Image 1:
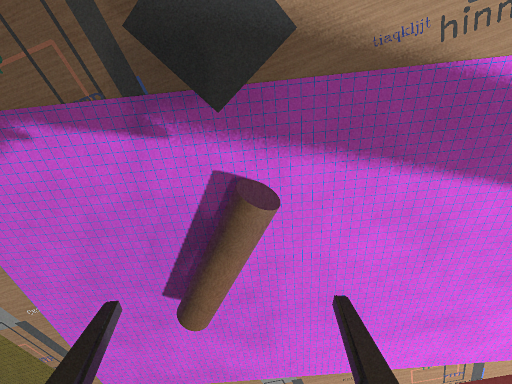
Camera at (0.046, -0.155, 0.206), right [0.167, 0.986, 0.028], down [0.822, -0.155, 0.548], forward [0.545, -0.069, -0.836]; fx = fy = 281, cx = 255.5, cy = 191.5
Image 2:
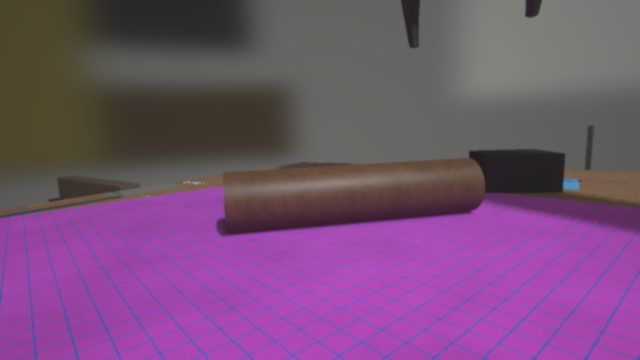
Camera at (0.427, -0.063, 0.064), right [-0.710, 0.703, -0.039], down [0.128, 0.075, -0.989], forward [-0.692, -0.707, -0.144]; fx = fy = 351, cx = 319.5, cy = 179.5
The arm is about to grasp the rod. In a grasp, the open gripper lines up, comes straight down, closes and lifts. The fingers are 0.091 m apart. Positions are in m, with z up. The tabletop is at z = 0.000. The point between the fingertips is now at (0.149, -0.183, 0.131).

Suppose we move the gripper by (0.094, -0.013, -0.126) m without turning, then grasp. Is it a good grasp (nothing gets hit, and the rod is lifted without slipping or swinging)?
Yes.

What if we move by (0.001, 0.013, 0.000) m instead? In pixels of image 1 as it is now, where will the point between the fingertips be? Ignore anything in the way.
(256, 299)

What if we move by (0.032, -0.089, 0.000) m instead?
(71, 362)
